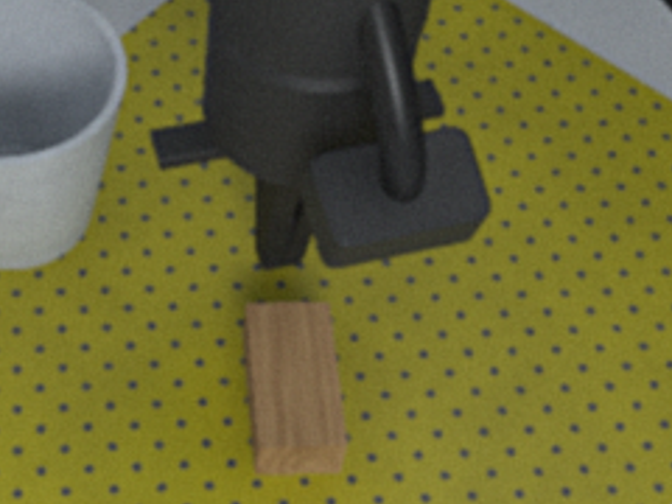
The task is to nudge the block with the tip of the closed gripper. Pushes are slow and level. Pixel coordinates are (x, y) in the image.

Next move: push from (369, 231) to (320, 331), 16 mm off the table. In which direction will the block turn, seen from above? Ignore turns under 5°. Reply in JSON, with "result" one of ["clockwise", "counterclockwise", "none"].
{"result": "none"}
